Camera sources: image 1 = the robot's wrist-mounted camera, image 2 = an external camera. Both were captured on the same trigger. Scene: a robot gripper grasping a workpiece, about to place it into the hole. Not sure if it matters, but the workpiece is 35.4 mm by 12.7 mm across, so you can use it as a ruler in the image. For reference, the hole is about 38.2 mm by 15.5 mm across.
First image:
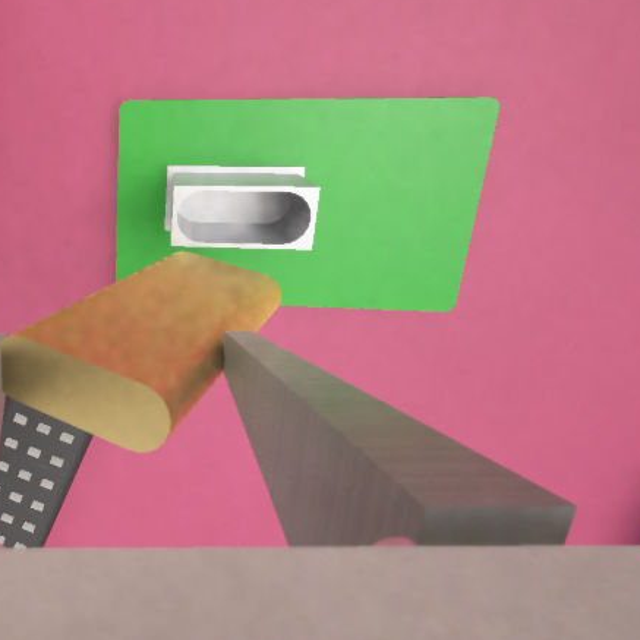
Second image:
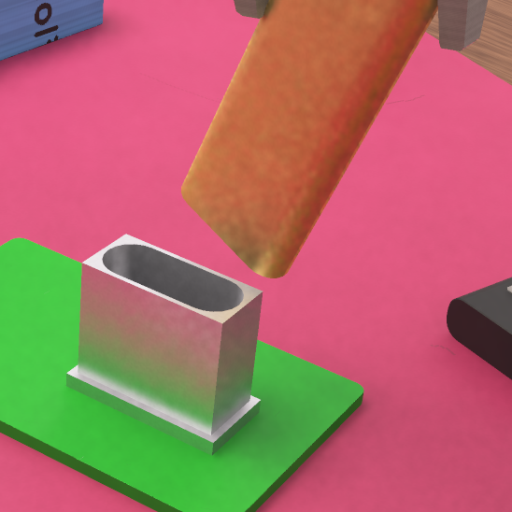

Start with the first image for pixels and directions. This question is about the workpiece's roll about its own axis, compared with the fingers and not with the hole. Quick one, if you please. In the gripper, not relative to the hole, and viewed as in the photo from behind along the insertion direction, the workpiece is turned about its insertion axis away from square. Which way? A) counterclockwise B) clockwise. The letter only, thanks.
B
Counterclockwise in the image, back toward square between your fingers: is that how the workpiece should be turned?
Yes
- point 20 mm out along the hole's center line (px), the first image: (251, 231)
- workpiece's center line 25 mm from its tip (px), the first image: (193, 303)
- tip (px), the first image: (219, 283)
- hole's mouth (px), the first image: (242, 217)
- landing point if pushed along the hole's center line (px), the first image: (217, 275)
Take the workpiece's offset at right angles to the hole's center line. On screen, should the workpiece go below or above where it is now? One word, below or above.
above
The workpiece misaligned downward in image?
Yes
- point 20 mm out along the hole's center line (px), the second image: (177, 205)
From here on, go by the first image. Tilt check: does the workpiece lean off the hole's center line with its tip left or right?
right
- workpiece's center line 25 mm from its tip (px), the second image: (272, 155)
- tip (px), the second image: (235, 227)
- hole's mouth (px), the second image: (172, 276)
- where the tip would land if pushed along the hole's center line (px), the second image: (232, 255)
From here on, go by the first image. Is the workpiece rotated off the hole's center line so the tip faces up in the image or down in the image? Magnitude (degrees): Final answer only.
2 degrees down
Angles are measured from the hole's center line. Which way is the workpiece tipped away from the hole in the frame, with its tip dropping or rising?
dropping
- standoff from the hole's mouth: 8.3 mm
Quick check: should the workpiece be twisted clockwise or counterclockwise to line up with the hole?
counterclockwise
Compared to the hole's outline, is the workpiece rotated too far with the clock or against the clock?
with
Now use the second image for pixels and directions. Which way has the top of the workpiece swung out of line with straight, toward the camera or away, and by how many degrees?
Toward the camera, 13°
